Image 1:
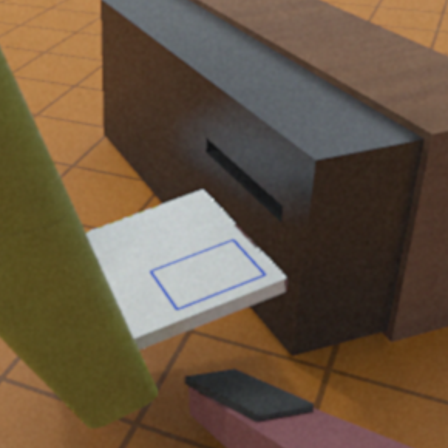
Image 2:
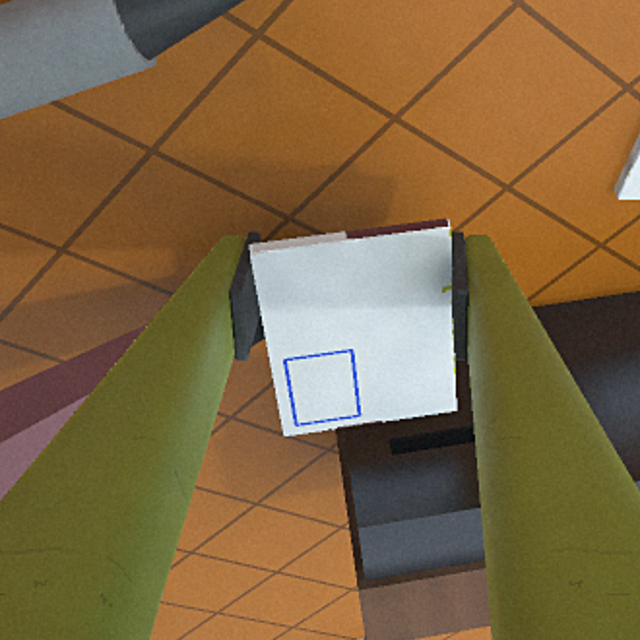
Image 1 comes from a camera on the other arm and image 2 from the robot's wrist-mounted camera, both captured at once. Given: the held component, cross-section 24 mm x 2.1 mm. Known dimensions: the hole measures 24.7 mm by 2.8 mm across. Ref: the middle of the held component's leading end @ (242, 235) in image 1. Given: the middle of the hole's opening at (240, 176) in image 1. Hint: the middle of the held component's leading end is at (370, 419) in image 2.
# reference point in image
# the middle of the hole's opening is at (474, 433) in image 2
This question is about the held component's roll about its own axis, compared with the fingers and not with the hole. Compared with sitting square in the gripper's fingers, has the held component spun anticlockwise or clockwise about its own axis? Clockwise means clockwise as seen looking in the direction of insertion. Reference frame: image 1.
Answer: Anticlockwise
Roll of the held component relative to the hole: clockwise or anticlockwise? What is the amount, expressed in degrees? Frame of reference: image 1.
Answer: 0°
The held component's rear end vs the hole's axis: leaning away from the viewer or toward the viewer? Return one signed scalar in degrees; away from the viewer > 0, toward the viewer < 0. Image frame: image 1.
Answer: +6
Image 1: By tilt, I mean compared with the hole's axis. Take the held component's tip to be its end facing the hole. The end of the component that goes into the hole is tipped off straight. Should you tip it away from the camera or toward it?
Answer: away
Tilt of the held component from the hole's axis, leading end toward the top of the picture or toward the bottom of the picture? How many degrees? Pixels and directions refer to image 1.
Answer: Up, 8°
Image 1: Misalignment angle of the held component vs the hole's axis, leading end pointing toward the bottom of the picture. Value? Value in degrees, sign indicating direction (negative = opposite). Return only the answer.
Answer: -8
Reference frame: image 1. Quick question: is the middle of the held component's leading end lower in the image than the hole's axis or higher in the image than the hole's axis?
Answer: Lower
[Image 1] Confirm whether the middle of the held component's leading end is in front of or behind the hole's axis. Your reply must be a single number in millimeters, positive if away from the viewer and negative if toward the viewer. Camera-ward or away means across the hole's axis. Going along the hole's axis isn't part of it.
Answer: -12
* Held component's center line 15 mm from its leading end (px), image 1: (143, 273)
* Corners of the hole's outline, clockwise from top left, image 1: (206, 137), (283, 206), (281, 222), (205, 152)
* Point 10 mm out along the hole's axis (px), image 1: (182, 188)
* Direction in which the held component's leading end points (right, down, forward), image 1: [0.93, -0.33, 0.18]
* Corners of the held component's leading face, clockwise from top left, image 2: (283, 426), (453, 400), (456, 411), (284, 437)
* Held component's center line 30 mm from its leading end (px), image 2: (351, 248)
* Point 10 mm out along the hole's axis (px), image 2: (475, 395)
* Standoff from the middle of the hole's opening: 8 mm
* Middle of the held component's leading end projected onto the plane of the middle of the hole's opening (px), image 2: (373, 447)
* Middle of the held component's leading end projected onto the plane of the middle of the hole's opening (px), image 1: (291, 224)
